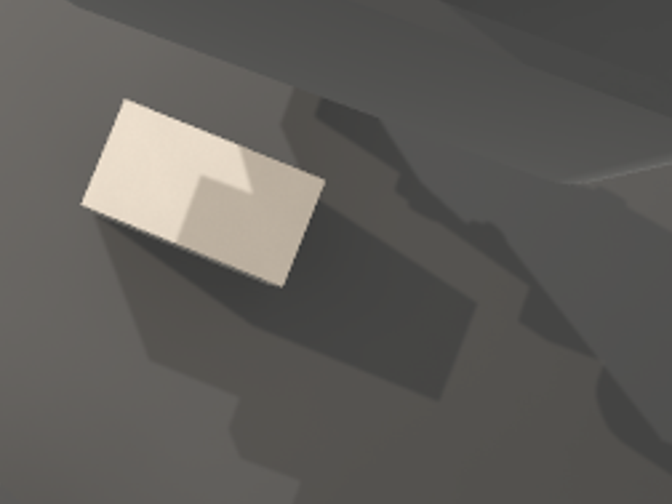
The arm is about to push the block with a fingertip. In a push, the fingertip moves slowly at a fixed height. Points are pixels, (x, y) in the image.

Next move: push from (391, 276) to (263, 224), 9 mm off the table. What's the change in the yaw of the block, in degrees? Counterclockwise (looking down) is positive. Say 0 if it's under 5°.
0

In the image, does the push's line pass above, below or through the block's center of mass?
Through it

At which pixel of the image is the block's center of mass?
(201, 197)

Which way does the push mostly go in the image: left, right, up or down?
left
